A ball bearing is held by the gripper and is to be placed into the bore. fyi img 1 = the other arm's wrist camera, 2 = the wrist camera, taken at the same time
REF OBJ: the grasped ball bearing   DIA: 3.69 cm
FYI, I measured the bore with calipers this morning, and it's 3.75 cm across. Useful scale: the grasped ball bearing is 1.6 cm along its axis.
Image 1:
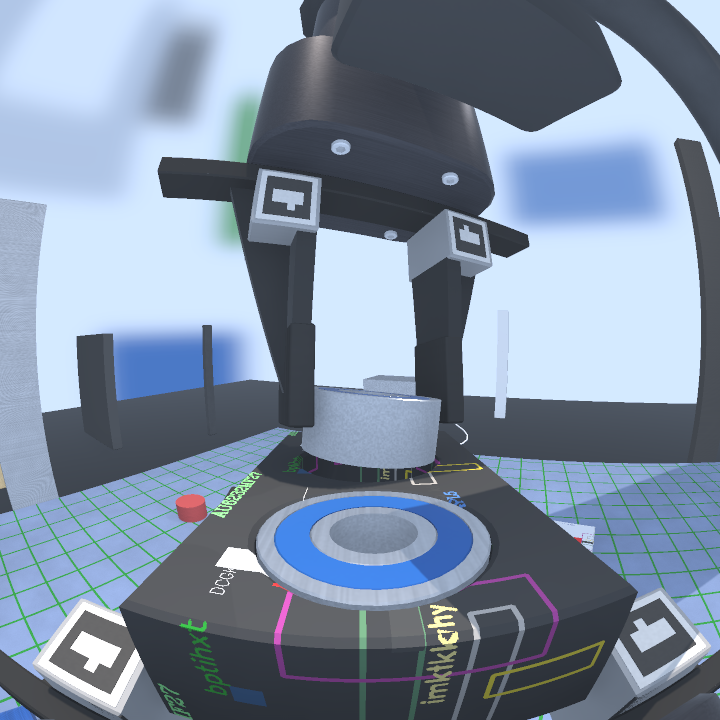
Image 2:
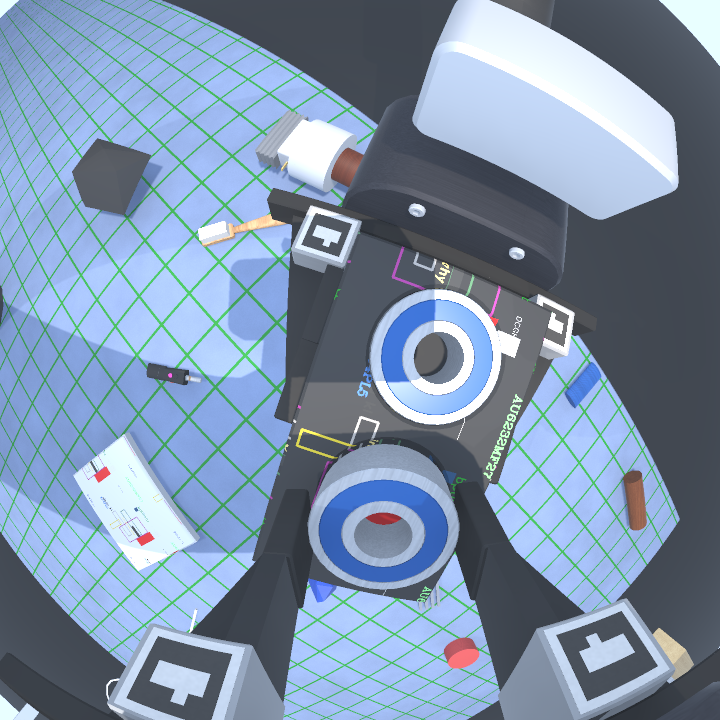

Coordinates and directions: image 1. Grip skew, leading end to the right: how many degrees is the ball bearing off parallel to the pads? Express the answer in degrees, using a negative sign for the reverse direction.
-3

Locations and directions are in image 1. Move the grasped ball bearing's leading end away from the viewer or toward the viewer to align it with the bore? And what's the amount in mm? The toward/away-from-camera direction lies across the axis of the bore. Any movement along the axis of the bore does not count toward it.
Toward, 0.1 mm

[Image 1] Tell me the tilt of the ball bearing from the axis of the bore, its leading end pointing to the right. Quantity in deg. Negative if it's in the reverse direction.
-5

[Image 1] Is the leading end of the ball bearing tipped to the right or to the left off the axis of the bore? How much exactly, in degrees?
Left, 5°

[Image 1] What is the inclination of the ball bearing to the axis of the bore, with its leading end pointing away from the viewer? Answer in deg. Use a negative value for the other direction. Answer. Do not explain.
-3

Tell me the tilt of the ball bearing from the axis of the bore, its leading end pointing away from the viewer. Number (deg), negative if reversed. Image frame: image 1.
-3
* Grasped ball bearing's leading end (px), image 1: [368, 450]
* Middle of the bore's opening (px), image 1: [367, 458]
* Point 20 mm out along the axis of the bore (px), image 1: [368, 387]
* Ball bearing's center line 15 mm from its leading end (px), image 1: [373, 397]
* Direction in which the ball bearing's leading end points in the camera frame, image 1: [-0.10, 0.99, -0.05]
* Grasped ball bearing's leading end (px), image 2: [384, 504]
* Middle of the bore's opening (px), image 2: [383, 500]
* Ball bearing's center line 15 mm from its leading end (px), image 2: [383, 533]
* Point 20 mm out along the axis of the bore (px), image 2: [392, 539]
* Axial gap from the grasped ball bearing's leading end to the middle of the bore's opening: 2.2 mm
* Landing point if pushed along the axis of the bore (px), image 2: [383, 500]
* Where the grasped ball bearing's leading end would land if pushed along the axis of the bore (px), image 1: [368, 458]
